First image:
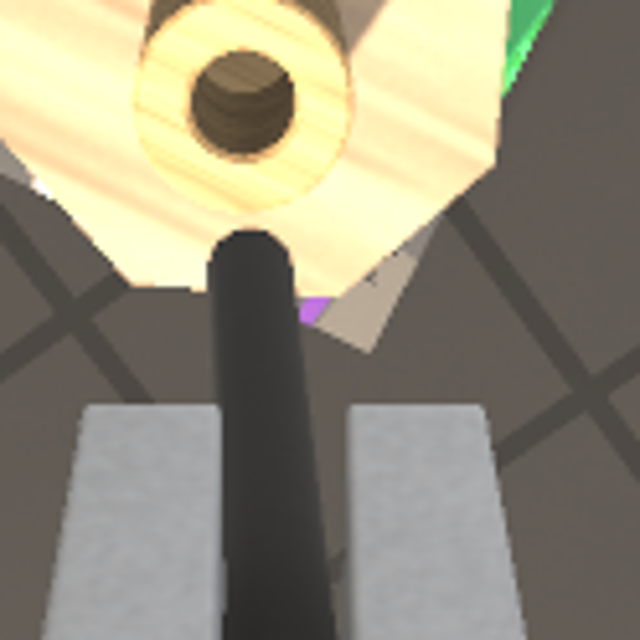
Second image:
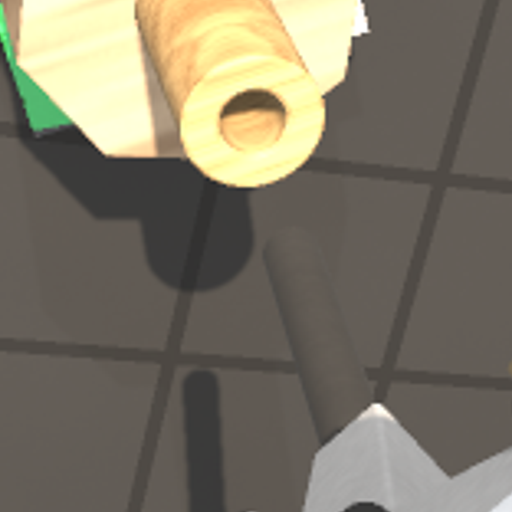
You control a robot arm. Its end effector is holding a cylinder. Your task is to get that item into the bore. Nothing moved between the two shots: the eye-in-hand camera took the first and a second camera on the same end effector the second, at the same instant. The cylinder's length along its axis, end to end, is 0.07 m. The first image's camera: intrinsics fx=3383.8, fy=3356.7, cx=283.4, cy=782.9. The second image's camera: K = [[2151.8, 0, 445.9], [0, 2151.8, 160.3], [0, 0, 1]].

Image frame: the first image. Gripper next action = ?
Swing the cylinder's rear end 4 degrees up in the image, pivoting on its tip. Shift the cylinder 4.2 mm up in the image. Then push it straight in.
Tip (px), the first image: (250, 269)
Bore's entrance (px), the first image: (243, 103)
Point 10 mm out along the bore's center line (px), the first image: (243, 130)
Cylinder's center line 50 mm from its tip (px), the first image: (276, 608)
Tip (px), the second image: (291, 253)
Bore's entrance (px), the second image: (254, 123)
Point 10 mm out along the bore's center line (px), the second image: (275, 170)
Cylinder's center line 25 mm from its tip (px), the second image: (342, 407)
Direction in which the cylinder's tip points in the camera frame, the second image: [-0.21, -0.41, 0.89]
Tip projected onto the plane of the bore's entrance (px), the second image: (222, 98)
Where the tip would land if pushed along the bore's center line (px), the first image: (249, 170)

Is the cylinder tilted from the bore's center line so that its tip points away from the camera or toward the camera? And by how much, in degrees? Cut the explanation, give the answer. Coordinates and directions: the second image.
Away, 4 degrees

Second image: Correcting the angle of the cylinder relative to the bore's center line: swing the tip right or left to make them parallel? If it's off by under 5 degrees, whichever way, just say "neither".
neither

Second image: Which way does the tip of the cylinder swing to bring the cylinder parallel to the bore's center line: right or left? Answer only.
Left
